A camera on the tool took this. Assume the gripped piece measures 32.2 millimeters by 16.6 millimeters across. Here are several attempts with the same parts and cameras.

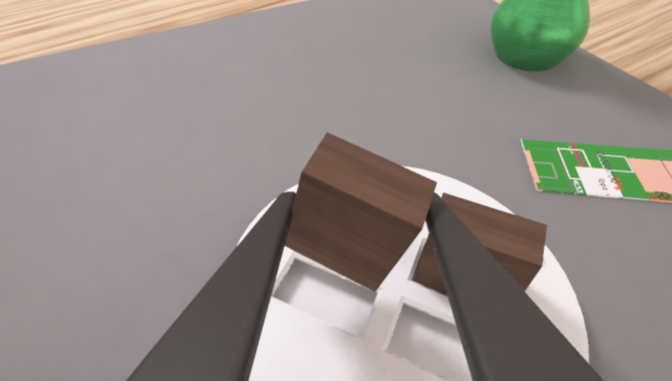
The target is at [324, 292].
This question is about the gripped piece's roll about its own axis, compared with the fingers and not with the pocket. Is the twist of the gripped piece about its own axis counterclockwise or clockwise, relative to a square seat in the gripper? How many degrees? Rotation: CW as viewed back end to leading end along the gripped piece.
Clockwise, 21°

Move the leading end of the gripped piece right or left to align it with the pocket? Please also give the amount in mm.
Left, 4 mm

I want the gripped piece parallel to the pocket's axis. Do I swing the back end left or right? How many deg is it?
Left, 12°

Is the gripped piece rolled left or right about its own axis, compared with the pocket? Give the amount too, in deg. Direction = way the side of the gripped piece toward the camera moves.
Right, 2°
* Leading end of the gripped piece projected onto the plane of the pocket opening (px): [336, 282]
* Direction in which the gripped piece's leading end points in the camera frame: [-0.16, 0.62, 0.77]

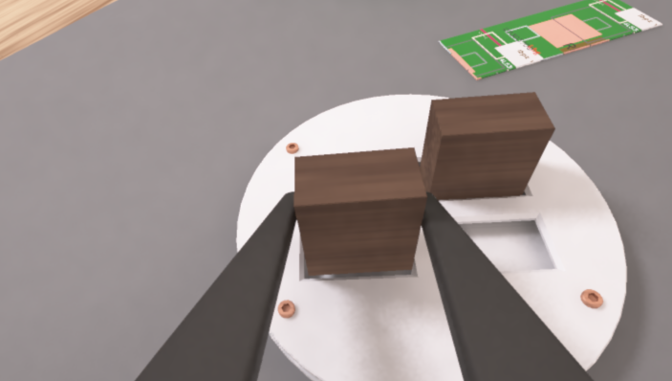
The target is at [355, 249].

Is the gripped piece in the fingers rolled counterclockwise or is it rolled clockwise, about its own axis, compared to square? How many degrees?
Counterclockwise, 5°

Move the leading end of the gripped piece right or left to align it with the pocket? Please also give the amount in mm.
Left, 1 mm

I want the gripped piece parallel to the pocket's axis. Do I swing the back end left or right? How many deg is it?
0°

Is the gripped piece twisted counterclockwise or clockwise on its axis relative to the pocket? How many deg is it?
Counterclockwise, 1°
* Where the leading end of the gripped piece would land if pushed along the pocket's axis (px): [357, 249]
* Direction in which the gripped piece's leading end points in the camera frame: [0.10, 0.64, 0.76]

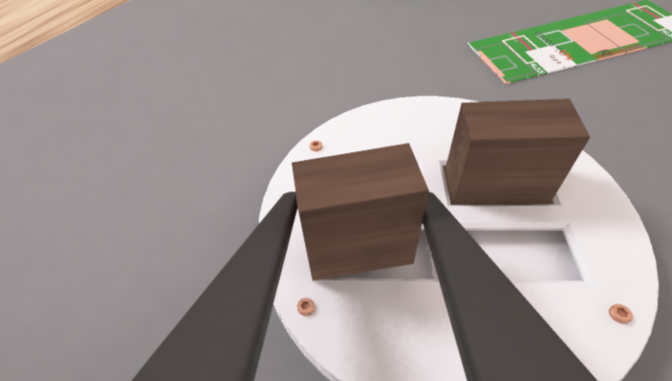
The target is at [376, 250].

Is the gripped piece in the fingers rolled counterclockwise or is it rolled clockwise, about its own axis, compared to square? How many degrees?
Counterclockwise, 12°

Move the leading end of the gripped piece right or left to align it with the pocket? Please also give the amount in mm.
Right, 6 mm

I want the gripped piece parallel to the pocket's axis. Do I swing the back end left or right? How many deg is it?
0°

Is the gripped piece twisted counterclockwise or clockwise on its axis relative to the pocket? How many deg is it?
Counterclockwise, 11°
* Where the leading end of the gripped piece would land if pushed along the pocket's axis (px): [357, 249]
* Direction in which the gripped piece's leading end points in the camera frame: [0.10, 0.64, 0.76]

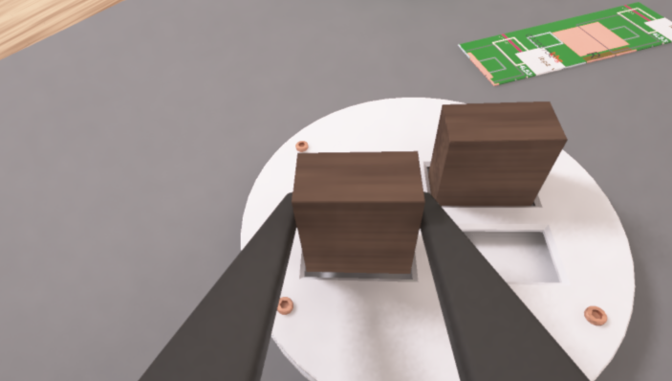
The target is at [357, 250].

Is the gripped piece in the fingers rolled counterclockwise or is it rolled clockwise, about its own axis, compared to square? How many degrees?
0°

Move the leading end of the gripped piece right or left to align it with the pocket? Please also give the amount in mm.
0 mm

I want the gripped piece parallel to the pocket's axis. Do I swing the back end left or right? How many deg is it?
0°

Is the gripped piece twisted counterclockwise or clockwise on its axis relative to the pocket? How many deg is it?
0°
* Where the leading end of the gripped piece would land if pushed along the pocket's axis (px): [357, 250]
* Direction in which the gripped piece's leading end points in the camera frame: [0.10, 0.64, 0.76]

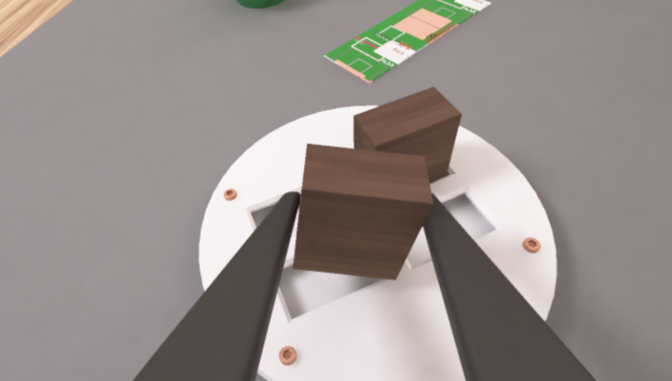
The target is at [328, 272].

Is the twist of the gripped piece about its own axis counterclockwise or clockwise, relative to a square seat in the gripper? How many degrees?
0°

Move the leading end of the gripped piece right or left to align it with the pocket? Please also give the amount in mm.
Left, 6 mm

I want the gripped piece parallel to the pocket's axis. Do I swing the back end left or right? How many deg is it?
Left, 11°

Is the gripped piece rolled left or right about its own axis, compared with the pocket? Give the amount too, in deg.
Left, 26°
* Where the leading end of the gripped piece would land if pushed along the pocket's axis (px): [345, 264]
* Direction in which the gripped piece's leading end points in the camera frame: [-0.08, 0.68, 0.73]

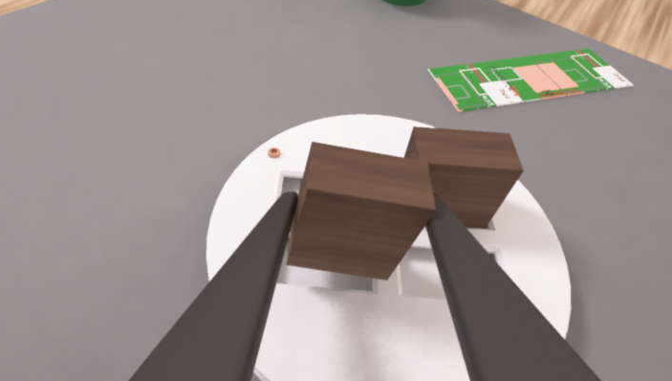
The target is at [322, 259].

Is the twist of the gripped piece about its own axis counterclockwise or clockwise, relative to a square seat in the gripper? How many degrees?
0°

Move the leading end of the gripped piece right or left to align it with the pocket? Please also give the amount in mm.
Left, 5 mm

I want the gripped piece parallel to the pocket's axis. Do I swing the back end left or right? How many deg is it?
Left, 8°

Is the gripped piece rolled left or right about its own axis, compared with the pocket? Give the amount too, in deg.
0°
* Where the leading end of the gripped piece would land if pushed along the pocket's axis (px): [336, 259]
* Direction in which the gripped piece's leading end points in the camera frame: [-0.17, 0.65, 0.74]

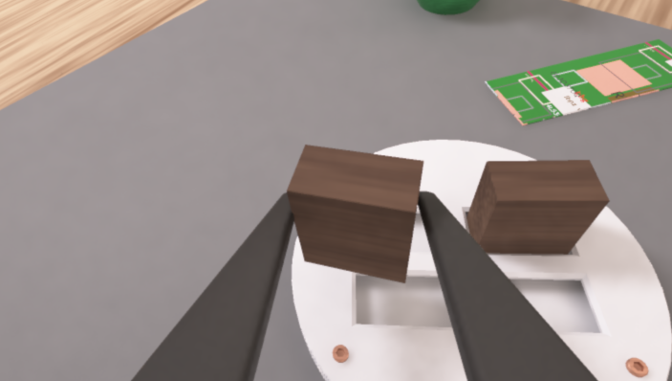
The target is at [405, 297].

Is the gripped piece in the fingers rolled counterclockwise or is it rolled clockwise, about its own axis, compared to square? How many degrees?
Clockwise, 13°

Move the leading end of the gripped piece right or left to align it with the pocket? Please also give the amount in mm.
Right, 17 mm

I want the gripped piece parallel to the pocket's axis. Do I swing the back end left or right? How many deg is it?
Right, 1°

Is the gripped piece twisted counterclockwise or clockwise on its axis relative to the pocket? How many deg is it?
Clockwise, 13°
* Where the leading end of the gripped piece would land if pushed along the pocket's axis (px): [358, 276]
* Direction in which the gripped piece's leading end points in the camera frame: [0.12, 0.64, 0.76]

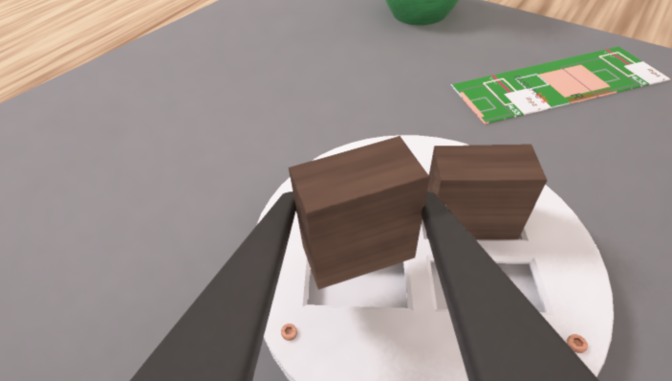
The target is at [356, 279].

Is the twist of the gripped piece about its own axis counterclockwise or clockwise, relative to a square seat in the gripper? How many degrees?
Counterclockwise, 21°

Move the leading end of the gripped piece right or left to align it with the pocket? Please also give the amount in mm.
0 mm

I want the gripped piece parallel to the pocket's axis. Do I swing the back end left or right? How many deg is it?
0°

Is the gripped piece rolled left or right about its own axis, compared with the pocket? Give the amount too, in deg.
Right, 21°
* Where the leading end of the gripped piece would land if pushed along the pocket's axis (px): [357, 277]
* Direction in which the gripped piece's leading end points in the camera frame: [0.10, 0.68, 0.72]
